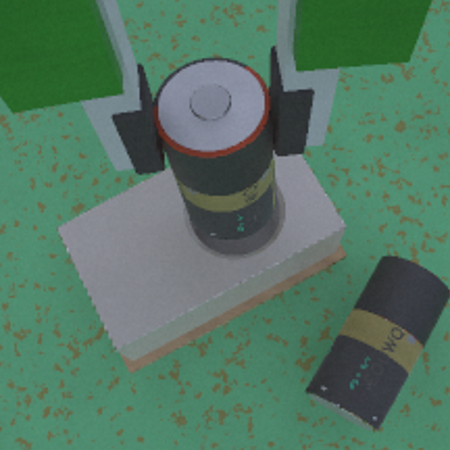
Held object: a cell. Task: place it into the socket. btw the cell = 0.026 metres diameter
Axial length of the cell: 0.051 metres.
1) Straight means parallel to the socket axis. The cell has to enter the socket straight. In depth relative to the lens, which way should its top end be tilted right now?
Toward the lens

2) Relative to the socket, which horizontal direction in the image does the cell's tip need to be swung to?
Left

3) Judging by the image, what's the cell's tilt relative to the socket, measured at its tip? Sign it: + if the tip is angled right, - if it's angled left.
2.5°
